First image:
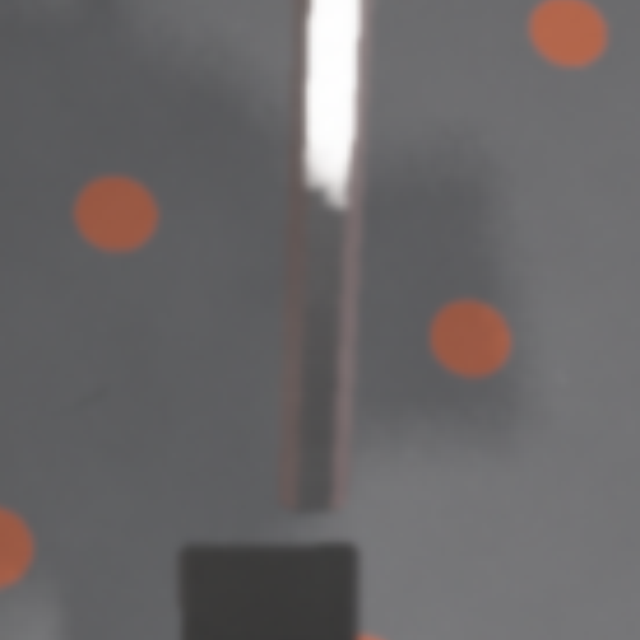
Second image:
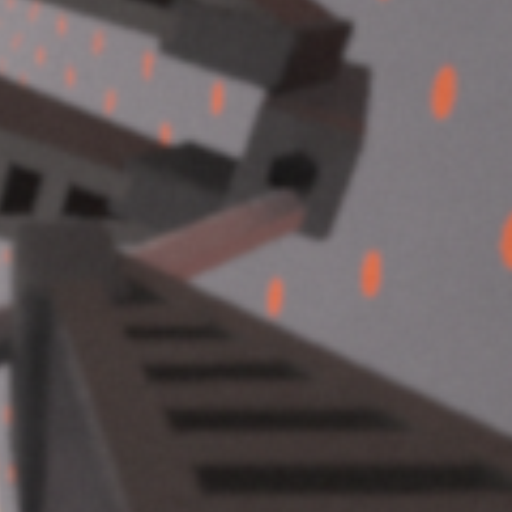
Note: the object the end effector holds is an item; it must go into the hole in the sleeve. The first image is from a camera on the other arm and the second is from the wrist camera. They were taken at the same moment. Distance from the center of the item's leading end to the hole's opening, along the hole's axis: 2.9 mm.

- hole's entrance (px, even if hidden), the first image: (269, 548)
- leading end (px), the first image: (312, 505)
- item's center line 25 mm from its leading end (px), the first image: (328, 100)
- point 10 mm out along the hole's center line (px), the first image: (268, 397)
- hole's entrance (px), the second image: (292, 176)
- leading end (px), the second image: (284, 211)
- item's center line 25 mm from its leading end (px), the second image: (173, 259)
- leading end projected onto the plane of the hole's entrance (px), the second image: (286, 204)
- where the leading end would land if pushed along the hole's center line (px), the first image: (312, 548)
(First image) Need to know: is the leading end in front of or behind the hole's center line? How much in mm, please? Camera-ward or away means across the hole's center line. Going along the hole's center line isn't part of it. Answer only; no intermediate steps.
behind, 0.4 mm
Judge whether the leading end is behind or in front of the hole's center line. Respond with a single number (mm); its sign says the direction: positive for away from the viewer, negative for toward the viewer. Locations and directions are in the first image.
0.4
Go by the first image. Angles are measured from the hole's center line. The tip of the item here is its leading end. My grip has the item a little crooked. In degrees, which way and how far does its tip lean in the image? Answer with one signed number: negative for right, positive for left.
2°
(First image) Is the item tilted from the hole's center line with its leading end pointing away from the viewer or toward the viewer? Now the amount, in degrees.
away, 19 degrees
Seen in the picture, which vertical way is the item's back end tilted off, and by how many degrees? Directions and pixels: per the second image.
Up, 2°
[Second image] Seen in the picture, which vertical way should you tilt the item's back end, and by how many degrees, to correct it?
Down, 2°
